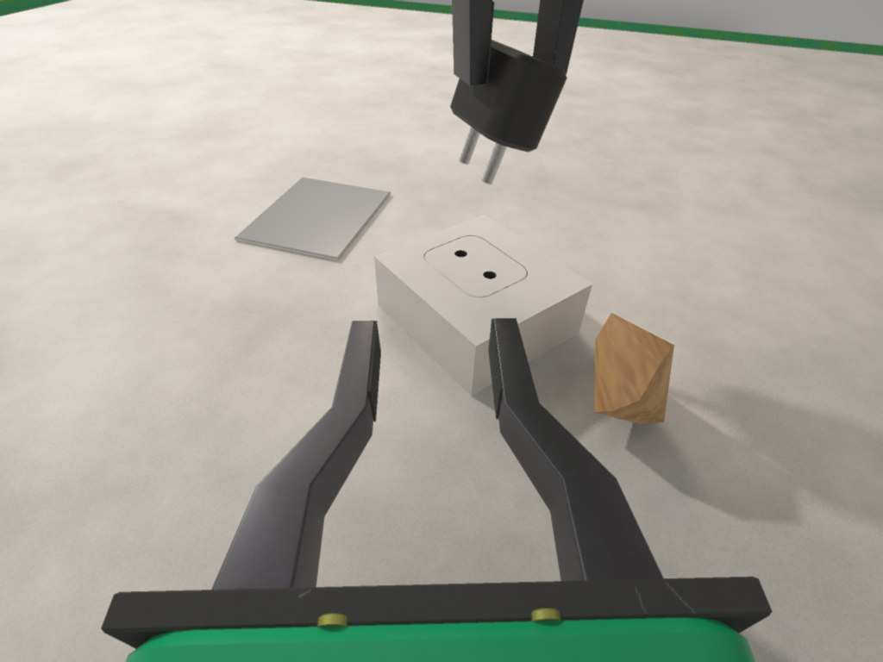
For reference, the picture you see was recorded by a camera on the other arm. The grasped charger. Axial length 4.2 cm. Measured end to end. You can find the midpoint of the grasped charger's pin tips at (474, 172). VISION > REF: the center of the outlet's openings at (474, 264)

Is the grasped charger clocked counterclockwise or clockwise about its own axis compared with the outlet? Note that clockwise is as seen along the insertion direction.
clockwise
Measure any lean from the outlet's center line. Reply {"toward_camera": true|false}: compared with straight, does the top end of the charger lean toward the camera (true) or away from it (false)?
{"toward_camera": false}
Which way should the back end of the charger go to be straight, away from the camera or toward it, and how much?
Toward the camera, 12 degrees.
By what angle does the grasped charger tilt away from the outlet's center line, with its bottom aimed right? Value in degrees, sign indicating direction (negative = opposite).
-17
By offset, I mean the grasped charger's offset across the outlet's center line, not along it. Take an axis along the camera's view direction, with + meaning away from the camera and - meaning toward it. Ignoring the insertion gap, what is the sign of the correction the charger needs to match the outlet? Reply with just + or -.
-
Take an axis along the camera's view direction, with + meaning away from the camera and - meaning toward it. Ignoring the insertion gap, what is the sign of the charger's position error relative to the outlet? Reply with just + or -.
+
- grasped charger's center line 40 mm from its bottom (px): (517, 58)
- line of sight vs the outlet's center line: 55°
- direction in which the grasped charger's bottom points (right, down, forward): [-0.33, 0.80, 0.51]
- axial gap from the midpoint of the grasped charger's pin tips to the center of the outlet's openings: 39.9 mm
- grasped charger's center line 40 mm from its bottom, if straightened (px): (483, 55)
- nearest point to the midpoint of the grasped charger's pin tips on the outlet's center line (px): (482, 175)
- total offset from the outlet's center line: 3.6 mm
